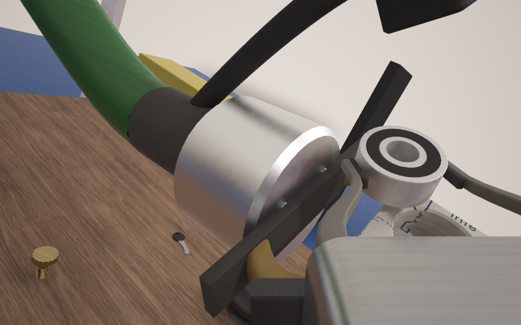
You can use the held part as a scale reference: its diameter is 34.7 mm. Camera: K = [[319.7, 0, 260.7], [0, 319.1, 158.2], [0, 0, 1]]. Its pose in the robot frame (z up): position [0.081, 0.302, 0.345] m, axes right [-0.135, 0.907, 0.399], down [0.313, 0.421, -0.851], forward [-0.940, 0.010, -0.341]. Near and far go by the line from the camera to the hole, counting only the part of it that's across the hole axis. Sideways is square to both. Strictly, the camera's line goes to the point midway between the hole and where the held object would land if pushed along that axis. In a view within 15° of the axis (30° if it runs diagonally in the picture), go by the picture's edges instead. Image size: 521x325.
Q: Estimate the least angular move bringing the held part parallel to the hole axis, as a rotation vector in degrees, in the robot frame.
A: [-8, -2, 3]

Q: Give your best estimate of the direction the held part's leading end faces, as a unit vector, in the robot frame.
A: [-0.43, 0.31, -0.85]

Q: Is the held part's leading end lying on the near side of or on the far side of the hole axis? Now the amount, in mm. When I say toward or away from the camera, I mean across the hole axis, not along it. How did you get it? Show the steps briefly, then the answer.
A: Leading end at [391, 176], hole at [437, 244]
Gap along the axis ≈ 6.3 mm
Pushed straight in, it lands at [386, 185]
Its miss has a component of 18.2 px to the far side
Scale that way ≈ 1.56 px/mm
Offset = 18.2 / 1.56 = 11.7 mm
Answer: Far side, 11.7 mm

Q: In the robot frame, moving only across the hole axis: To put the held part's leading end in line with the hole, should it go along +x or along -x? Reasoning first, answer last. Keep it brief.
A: Move right ≈ 29.9 mm, along [0.48, 0.87, -0.06]
Move to the far side ≈ -11.7 mm, along [-0.78, 0.46, 0.43]
x: 29.9 × 0.48 + -11.7 × -0.78 = 23.5 mm
Answer: +x

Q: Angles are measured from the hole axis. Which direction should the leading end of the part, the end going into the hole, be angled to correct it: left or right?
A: left

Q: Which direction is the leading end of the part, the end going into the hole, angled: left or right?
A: right

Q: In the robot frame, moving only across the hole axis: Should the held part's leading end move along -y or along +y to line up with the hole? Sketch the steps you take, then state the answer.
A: Move right ≈ 29.9 mm, along [0.48, 0.87, -0.06]
Move to the far side ≈ -11.7 mm, along [-0.78, 0.46, 0.43]
y: 29.9 × 0.87 + -11.7 × 0.46 = 20.6 mm
Answer: +y

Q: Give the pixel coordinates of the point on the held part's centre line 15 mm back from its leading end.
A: [402, 151]

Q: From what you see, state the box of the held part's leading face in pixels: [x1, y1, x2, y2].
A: [352, 150, 433, 207]

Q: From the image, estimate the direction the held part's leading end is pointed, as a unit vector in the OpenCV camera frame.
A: [0.00, 0.72, 0.70]

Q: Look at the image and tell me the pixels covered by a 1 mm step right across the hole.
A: 2.9

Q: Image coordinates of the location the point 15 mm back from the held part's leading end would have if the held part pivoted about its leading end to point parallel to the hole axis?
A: [407, 152]

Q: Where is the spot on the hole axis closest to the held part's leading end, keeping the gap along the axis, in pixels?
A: [446, 236]
